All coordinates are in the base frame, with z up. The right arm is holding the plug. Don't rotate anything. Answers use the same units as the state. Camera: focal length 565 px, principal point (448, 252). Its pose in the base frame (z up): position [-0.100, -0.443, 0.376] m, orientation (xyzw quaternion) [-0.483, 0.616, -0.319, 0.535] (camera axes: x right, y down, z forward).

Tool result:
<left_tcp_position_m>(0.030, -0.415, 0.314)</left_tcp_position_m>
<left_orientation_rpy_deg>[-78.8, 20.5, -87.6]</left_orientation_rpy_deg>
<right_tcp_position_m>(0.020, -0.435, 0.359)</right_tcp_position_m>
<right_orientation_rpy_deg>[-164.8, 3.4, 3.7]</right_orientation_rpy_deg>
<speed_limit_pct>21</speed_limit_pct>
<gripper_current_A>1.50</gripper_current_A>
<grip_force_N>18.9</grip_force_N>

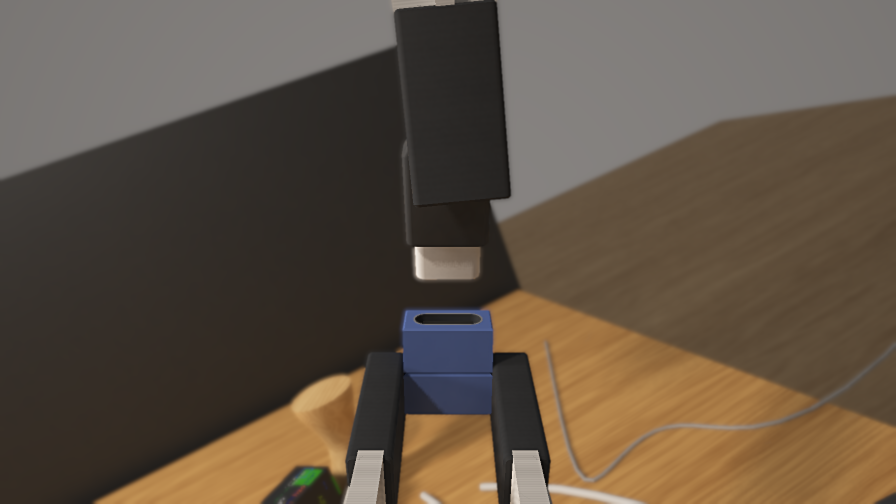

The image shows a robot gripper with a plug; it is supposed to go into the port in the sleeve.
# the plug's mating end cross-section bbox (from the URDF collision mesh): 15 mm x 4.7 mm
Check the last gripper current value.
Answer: 1.50 A
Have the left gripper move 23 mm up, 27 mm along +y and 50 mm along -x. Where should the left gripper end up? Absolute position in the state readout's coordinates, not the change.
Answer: (-0.020, -0.388, 0.337)
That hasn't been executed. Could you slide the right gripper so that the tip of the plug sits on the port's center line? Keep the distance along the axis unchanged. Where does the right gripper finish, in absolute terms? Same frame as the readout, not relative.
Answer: (0.018, -0.435, 0.359)
